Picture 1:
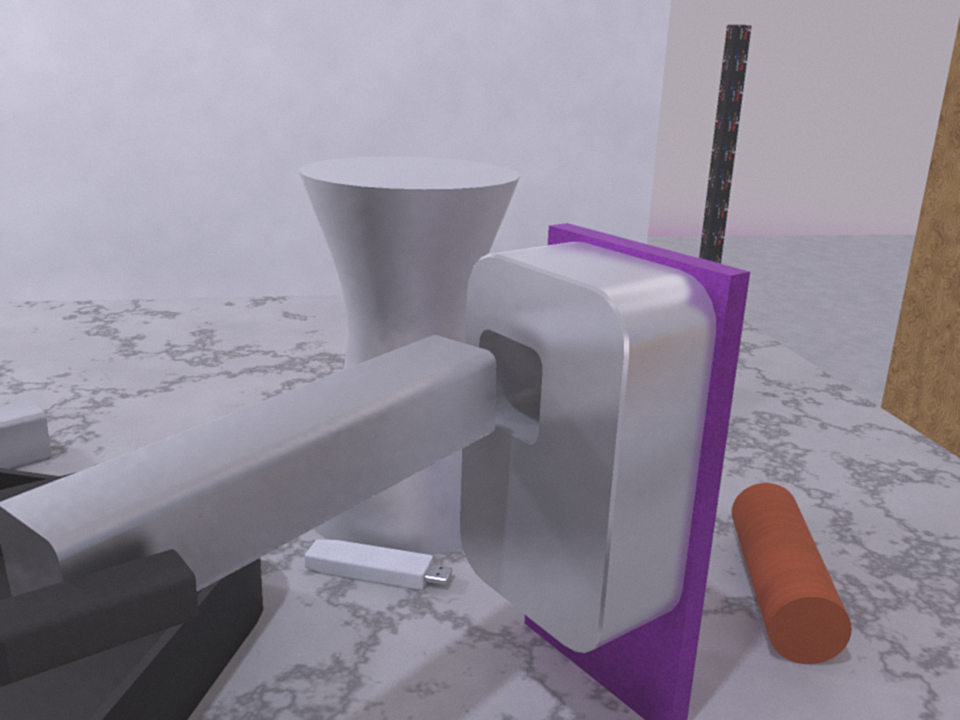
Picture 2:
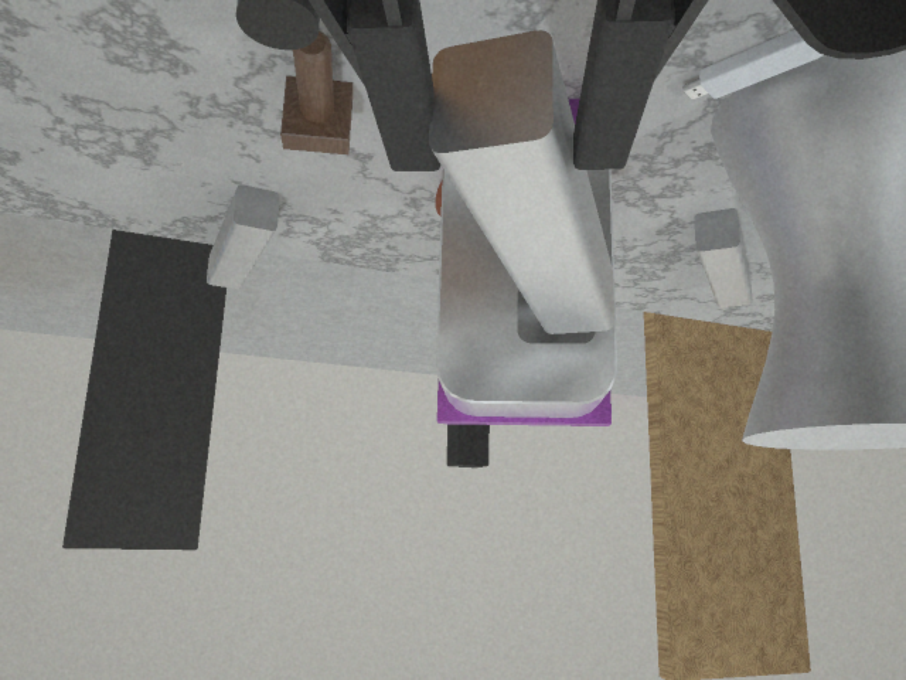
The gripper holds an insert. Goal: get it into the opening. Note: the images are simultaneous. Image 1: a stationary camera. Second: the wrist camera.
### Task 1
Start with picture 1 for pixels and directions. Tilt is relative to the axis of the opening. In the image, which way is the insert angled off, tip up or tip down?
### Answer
Tip up
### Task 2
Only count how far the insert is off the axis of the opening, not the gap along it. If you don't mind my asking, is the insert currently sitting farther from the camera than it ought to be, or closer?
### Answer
farther
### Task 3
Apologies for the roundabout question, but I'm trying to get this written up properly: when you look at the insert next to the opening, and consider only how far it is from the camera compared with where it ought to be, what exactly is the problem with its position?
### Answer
It's too far from the camera
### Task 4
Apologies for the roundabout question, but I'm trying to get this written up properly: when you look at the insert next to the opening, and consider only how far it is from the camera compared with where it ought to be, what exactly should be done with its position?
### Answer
Move it closer to the camera
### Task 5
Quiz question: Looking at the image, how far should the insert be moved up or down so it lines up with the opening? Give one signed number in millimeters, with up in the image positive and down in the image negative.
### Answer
-3.1 mm
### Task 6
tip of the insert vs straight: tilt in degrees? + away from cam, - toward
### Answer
+11°
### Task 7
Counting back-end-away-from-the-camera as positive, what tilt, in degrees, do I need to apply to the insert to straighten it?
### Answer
11 degrees
